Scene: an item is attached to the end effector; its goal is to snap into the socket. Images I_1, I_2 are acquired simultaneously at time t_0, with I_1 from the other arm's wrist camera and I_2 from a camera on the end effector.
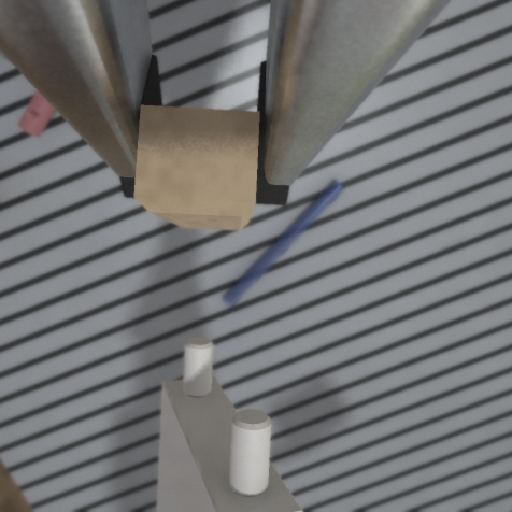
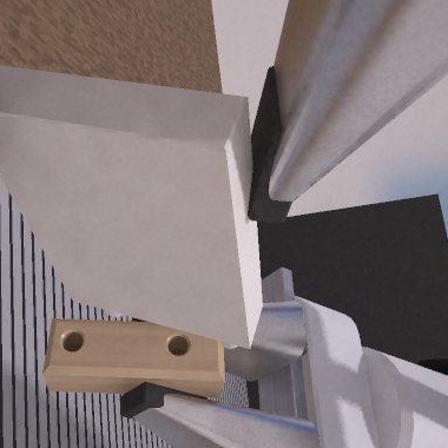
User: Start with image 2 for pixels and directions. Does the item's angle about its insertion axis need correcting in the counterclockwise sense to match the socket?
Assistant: Yes.

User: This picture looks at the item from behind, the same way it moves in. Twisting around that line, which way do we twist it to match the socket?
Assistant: Counterclockwise.

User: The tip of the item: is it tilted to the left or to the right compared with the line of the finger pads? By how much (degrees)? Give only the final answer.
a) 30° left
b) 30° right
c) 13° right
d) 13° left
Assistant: c

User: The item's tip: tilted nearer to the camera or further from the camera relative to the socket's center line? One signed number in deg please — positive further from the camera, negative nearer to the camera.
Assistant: -1

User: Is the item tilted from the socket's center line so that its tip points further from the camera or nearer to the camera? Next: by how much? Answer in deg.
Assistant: Nearer, 1°

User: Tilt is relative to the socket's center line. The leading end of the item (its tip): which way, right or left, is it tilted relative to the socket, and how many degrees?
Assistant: Right, 10°

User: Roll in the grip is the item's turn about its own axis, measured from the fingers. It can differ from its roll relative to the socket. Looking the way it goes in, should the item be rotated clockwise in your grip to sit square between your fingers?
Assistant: No

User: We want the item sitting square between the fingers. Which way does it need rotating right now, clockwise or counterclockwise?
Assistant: It needs rotating counterclockwise, by 18°.

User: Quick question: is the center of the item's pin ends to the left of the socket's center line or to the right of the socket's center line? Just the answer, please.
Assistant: Right

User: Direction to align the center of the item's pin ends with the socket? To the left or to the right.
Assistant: Left

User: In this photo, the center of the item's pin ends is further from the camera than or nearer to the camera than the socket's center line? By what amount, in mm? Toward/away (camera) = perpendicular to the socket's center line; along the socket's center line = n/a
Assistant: Nearer, 7.1 mm
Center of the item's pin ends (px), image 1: (221, 372)
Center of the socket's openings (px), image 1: (201, 224)
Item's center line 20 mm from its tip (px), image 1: (215, 481)
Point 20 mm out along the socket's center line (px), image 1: (196, 321)
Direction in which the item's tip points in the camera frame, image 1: [0.05, -1.00, -0.05]
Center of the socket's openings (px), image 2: (125, 342)
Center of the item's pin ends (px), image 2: (171, 323)
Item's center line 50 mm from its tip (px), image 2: (134, 212)
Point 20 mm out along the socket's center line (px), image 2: (122, 312)
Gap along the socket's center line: 26.8 mm
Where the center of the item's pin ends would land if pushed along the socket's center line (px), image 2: (170, 362)
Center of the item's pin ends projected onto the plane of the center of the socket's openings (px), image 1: (229, 221)
